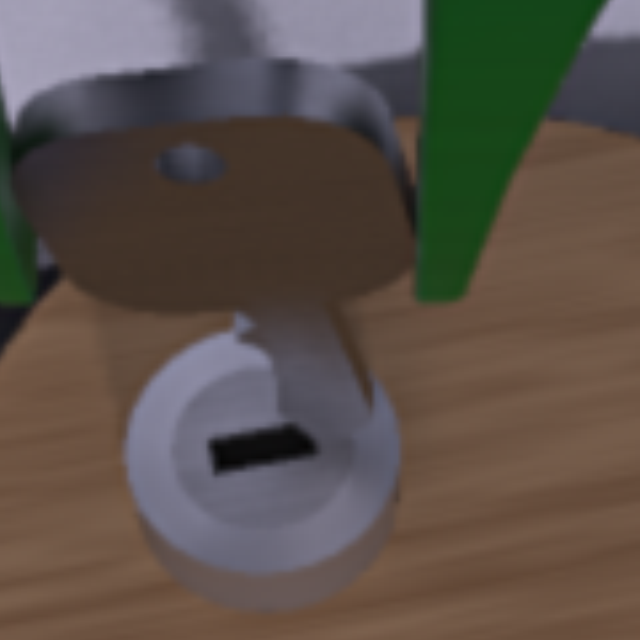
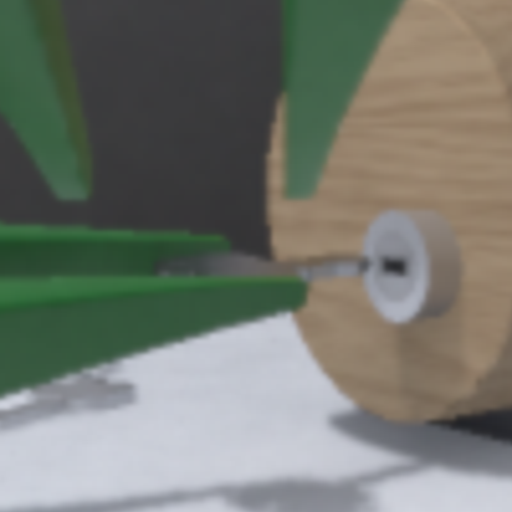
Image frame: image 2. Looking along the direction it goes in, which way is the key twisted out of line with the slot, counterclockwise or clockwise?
It's twisted 12.0° clockwise out of line.
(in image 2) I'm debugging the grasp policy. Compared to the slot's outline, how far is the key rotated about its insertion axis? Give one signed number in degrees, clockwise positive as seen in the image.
12.0°
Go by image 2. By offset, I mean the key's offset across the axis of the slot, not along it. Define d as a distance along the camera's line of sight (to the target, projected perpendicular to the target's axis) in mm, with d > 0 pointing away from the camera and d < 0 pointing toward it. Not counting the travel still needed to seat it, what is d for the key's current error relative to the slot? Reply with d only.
5
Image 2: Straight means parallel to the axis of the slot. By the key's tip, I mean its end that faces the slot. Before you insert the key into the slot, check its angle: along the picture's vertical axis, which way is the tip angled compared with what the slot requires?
Up
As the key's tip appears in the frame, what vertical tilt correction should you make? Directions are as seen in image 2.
Tip tilted down
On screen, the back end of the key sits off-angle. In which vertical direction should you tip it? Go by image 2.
Up
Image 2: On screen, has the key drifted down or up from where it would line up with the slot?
Up
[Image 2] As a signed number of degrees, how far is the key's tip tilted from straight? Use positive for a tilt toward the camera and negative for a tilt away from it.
-10.4°
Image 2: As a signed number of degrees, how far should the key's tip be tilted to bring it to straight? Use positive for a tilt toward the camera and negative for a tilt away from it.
+10.4°
